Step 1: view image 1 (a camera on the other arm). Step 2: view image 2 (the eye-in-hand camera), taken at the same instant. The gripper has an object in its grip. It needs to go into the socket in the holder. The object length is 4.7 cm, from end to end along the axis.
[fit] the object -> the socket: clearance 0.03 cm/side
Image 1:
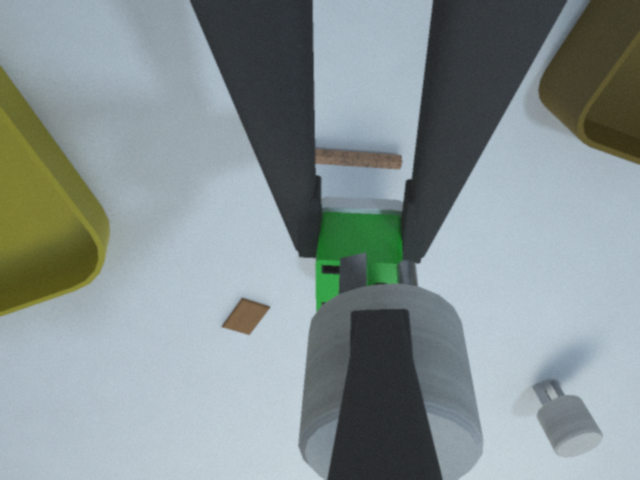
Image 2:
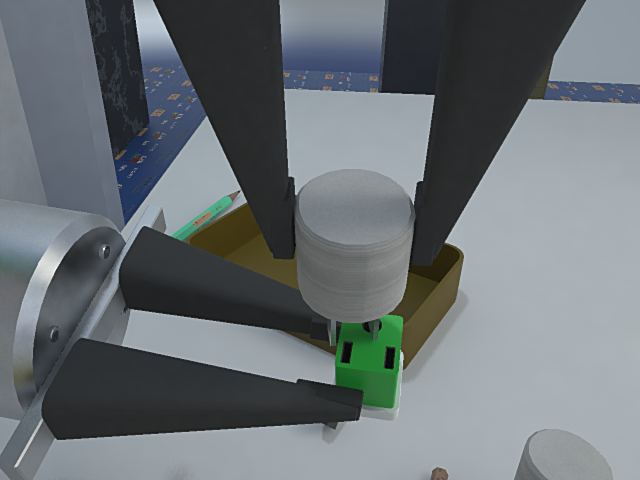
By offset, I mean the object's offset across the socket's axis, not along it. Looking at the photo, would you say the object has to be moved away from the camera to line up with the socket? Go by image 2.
No

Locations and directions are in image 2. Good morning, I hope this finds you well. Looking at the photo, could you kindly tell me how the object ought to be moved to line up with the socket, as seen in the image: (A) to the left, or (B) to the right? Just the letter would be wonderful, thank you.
B

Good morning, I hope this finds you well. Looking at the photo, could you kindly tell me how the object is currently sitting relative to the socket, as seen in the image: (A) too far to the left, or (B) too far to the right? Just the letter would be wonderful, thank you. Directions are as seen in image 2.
A

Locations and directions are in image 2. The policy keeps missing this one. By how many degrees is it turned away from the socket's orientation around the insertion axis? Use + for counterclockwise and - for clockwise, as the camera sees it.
18°

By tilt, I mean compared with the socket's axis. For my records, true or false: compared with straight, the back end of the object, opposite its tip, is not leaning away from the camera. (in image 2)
False

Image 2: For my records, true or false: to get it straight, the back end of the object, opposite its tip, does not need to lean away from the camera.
True
